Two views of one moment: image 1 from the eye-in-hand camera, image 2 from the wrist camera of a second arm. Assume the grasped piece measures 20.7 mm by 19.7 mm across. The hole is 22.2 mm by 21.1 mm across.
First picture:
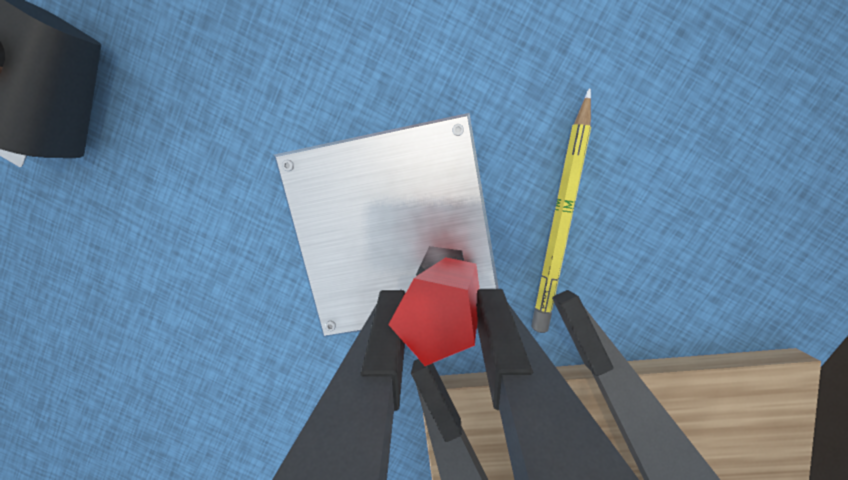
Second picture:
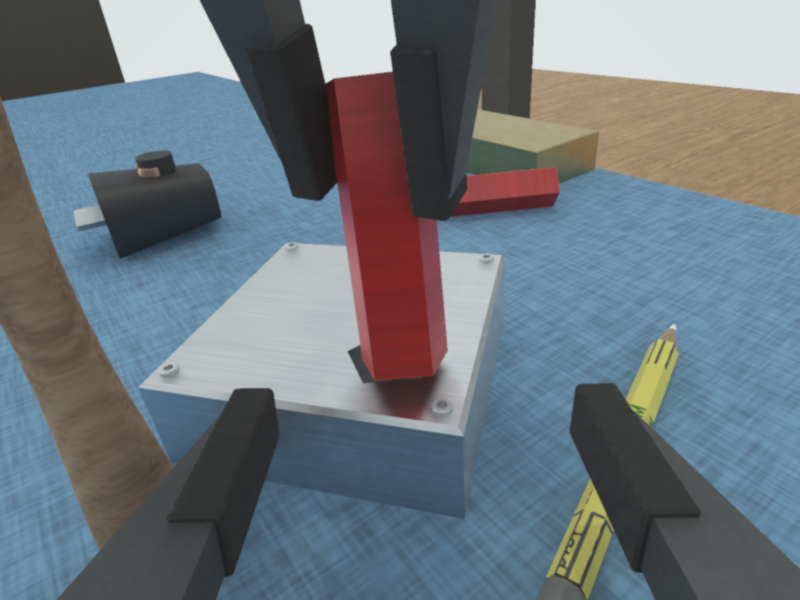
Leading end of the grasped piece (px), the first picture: (456, 281)
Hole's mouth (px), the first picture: (442, 270)
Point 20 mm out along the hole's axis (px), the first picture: (442, 286)
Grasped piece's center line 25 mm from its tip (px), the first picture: (450, 292)
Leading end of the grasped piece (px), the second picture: (404, 360)
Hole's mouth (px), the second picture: (391, 356)
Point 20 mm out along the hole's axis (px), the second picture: (384, 286)
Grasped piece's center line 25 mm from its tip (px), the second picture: (392, 257)
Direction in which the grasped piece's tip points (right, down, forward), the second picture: [0.11, 0.94, 0.32]
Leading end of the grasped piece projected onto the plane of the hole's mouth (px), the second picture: (405, 371)
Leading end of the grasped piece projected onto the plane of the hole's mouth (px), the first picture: (456, 279)
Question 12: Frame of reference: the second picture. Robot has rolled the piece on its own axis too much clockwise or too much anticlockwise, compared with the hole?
clockwise
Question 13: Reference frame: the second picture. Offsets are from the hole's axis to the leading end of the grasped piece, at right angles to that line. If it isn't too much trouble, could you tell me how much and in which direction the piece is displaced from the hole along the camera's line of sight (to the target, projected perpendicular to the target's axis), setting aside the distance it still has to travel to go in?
6.3 mm toward the camera
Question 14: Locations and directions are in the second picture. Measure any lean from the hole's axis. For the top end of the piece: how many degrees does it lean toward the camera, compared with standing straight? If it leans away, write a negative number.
-13°
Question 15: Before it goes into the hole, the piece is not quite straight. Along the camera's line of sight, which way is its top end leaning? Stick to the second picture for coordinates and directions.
Away from the camera
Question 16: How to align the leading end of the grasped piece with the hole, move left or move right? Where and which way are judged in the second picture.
Left
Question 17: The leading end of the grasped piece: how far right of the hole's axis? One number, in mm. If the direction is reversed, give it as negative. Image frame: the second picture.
3.1
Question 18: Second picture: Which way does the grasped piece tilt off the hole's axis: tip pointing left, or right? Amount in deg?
1° right
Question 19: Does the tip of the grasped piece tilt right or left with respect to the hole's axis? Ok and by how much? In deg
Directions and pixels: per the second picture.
1° right
